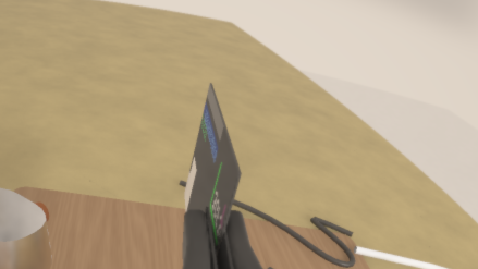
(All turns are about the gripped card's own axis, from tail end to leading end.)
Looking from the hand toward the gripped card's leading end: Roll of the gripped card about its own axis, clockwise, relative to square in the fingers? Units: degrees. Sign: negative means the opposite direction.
9.1
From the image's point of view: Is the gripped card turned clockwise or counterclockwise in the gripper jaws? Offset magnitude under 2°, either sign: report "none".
Clockwise
